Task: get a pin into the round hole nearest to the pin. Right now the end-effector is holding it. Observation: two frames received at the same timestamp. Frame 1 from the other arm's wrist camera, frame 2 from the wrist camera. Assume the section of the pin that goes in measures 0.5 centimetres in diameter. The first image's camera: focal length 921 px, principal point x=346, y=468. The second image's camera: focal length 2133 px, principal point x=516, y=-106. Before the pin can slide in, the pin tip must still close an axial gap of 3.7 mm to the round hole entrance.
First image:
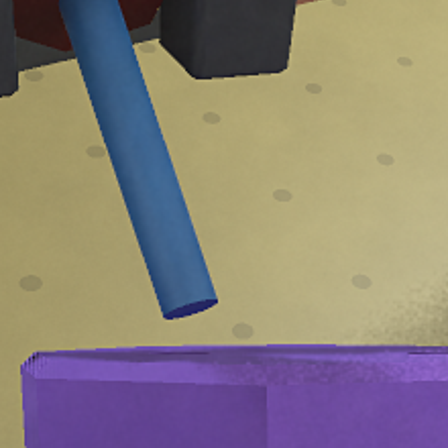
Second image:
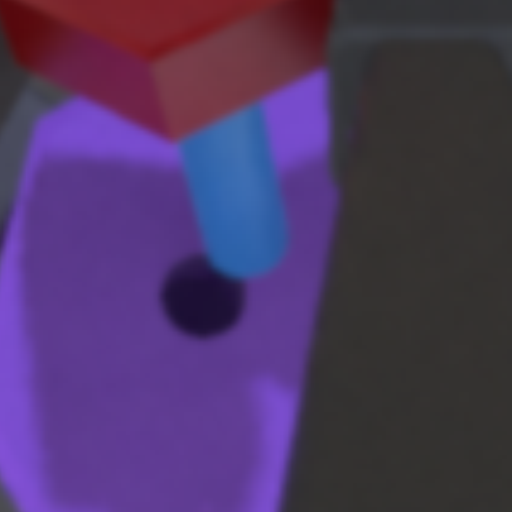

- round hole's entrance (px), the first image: x=181, y=353
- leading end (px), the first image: x=191, y=309
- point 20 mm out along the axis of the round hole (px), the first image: x=174, y=103
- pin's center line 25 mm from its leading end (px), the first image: x=99, y=36
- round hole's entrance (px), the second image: x=203, y=295
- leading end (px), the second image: x=247, y=239
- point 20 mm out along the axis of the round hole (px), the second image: x=228, y=245
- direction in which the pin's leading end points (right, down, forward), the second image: [0.00, 0.57, 0.82]
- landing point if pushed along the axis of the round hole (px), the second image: x=242, y=248
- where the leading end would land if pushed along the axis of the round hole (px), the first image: x=192, y=351
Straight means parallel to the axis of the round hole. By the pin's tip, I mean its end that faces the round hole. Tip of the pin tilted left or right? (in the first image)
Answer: Right
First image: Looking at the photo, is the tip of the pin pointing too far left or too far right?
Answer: It's pointing too far right.
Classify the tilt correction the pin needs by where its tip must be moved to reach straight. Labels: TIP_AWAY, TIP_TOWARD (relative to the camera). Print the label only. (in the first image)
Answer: TIP_AWAY
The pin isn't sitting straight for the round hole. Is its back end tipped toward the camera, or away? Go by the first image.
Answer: Away
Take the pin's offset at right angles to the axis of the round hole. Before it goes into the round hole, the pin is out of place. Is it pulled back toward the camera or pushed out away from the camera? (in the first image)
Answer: Pushed out
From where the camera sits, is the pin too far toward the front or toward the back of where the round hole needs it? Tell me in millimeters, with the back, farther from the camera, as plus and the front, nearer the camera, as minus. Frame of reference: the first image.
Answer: +3.6 mm
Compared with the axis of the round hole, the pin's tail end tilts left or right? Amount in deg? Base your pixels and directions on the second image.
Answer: left, 11.1 degrees
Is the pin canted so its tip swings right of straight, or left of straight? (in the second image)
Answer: Right
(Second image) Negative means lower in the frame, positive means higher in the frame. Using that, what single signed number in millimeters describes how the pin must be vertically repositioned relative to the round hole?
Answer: -2.9 mm
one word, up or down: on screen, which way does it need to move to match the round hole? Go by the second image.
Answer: down
